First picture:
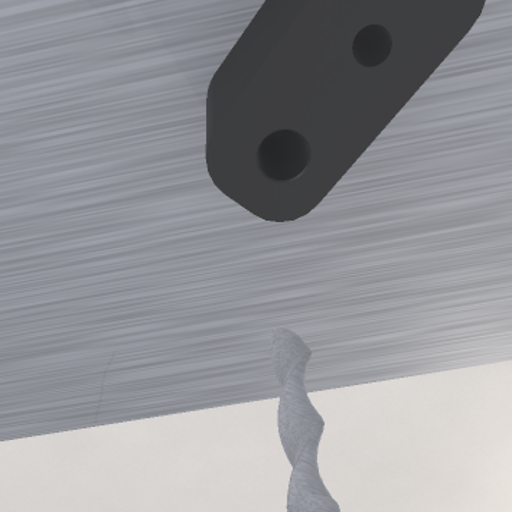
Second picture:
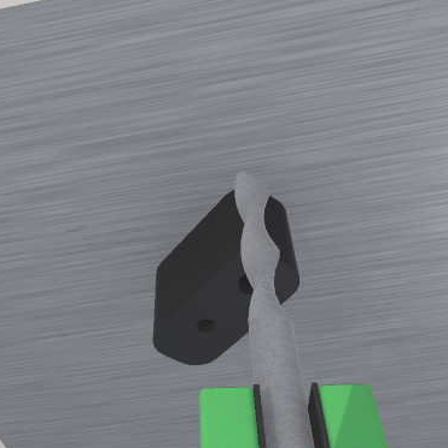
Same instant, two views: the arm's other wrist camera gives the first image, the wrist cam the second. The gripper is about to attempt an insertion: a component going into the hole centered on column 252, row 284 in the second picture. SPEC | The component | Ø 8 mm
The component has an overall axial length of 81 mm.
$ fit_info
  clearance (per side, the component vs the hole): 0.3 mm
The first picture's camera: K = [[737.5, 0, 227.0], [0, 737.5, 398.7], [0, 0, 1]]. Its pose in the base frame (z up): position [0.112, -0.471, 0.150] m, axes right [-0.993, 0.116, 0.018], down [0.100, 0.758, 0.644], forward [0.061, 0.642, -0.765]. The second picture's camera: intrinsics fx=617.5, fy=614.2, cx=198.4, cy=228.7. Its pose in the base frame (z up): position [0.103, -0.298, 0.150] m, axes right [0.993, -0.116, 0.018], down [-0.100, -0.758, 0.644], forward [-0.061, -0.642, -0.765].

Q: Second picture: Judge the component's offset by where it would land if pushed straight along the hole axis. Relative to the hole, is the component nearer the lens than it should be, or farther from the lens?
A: Nearer

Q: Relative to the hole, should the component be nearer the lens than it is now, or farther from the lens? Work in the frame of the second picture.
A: Farther
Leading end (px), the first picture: (289,338)
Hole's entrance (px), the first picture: (283,156)
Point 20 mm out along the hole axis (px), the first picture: (293,209)
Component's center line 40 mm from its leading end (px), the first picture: (309,487)
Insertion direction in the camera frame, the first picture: [-0.02, -0.64, 0.76]
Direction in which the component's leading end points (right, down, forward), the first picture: [-0.02, -0.64, 0.76]
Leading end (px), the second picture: (250,181)
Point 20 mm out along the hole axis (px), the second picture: (259,340)
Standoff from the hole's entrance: 1.6 mm
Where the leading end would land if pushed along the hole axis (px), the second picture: (249,177)
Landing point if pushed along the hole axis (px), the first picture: (288,334)
